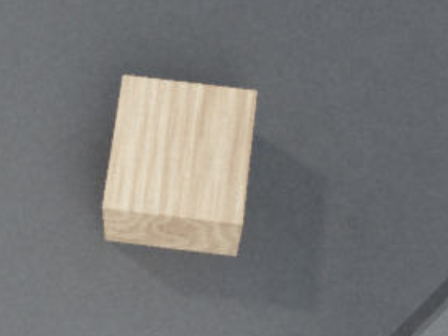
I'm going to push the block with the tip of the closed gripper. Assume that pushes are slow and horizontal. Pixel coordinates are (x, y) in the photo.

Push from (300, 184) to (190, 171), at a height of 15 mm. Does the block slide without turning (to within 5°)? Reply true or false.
true
